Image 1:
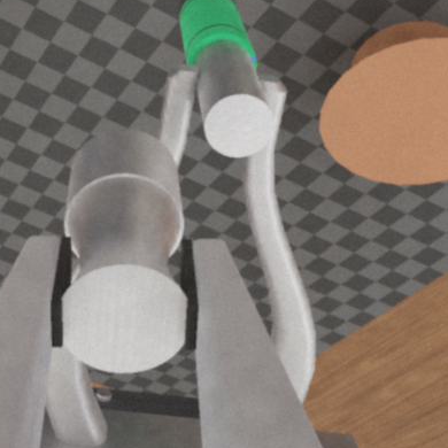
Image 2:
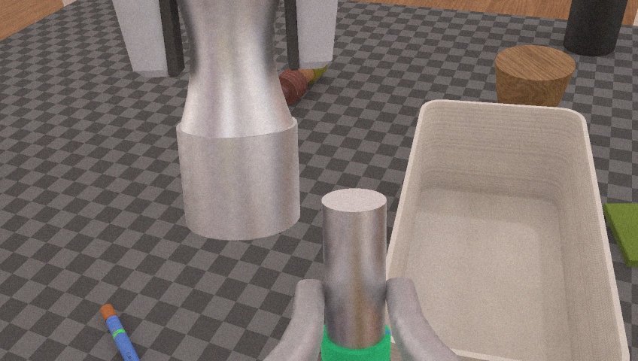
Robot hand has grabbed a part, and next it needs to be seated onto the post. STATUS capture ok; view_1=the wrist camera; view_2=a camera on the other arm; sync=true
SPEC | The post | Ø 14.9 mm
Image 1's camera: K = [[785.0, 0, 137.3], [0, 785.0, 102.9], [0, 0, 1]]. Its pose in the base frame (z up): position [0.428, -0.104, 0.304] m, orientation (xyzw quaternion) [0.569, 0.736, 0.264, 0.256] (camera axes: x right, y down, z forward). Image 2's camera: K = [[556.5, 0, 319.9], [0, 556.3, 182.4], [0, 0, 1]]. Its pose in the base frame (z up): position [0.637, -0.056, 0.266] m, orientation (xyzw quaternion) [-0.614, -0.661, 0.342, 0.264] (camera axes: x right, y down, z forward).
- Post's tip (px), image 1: (239, 126)
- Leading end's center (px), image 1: (124, 176)
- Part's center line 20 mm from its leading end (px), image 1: (124, 226)
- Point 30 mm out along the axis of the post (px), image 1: (259, 198)
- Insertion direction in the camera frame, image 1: [0.00, -0.40, 0.91]
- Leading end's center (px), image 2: (243, 217)
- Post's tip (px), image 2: (353, 199)
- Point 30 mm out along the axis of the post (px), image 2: (352, 67)
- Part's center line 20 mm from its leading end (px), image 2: (237, 122)
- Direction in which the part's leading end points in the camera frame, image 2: [0.02, 0.94, 0.33]
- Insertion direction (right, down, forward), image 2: [0.03, 0.94, 0.33]
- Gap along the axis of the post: 0.0021 m
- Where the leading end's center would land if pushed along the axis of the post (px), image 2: (244, 226)
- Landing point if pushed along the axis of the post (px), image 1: (124, 171)
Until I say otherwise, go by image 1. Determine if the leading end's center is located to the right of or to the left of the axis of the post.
Left
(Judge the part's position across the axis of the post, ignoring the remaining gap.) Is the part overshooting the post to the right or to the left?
left
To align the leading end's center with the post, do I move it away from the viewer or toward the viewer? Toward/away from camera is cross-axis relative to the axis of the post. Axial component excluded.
Toward
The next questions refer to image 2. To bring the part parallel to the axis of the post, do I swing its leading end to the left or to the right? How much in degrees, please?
Right, 1°
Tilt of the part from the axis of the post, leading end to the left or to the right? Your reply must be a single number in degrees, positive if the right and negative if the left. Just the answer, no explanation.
-1
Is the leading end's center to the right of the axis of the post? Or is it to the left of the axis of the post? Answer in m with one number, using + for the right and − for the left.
-0.0240
